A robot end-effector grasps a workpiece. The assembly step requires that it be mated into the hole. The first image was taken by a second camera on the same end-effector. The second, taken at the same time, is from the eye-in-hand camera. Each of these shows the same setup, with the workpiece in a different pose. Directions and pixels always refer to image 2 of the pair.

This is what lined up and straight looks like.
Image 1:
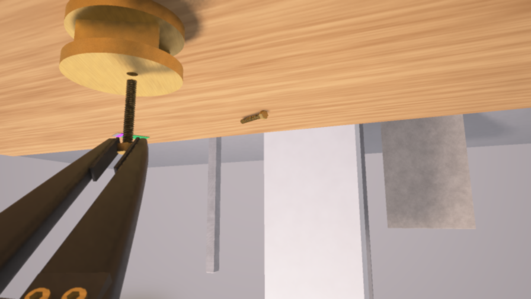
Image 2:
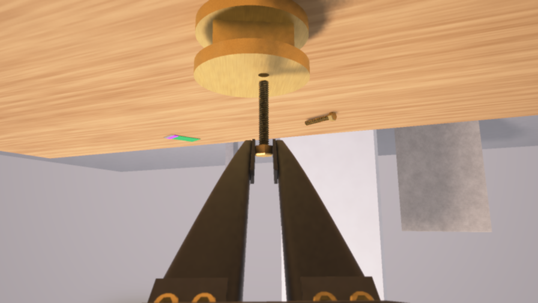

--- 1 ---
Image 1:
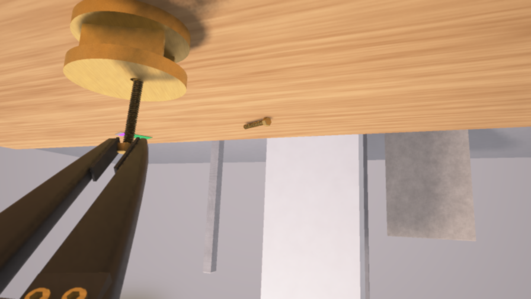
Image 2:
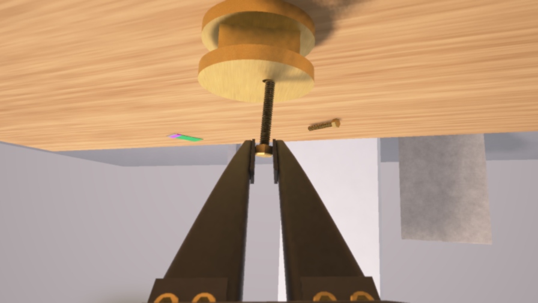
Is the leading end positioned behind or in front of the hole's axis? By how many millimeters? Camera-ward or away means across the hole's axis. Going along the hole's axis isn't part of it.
0 mm

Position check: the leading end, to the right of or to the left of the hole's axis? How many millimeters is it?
Right, 1 mm

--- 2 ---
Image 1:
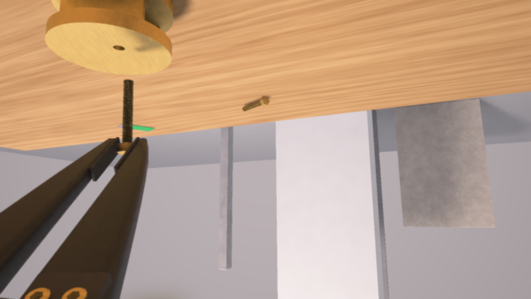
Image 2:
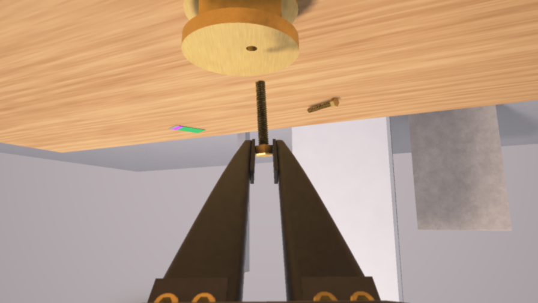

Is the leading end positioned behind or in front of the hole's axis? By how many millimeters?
Behind, 4 mm

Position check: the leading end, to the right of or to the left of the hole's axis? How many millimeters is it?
Right, 4 mm

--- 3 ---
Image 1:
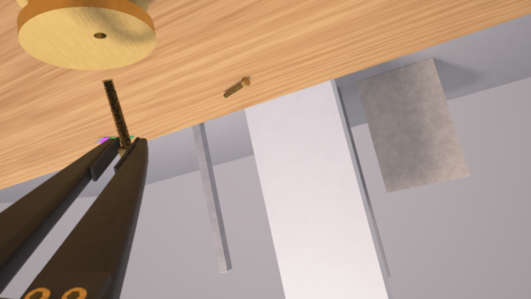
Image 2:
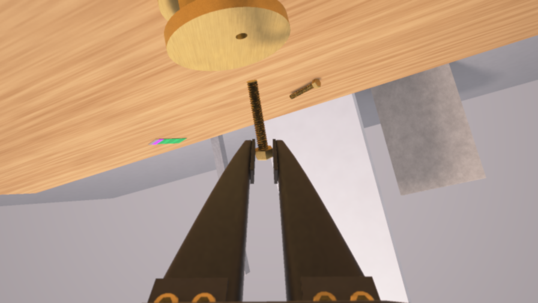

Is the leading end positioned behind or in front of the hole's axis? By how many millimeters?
0 mm

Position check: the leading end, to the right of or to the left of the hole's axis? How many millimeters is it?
0 mm

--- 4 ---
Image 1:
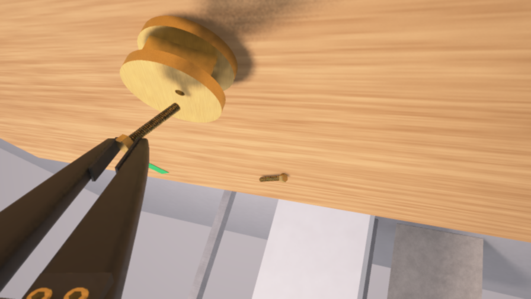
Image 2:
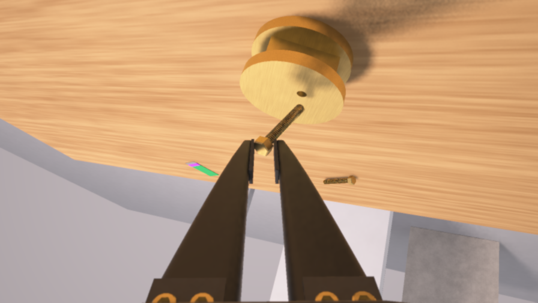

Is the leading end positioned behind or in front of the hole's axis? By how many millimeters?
Behind, 1 mm

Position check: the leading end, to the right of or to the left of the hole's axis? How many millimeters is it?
Right, 1 mm

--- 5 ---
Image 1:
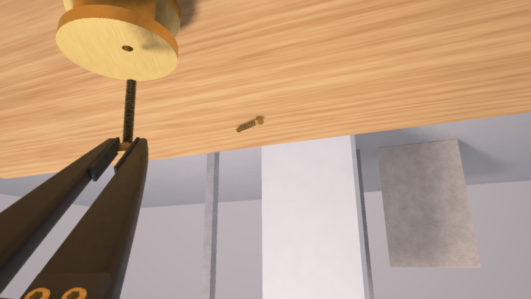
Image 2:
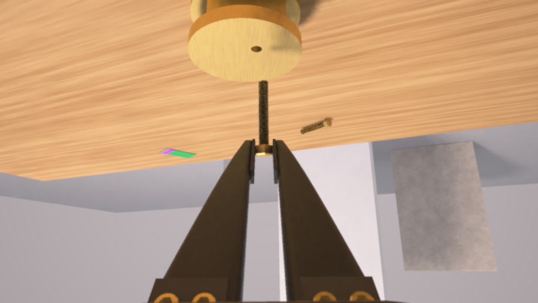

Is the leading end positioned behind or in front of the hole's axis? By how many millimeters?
Behind, 2 mm

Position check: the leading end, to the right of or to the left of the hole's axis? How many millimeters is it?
Right, 3 mm
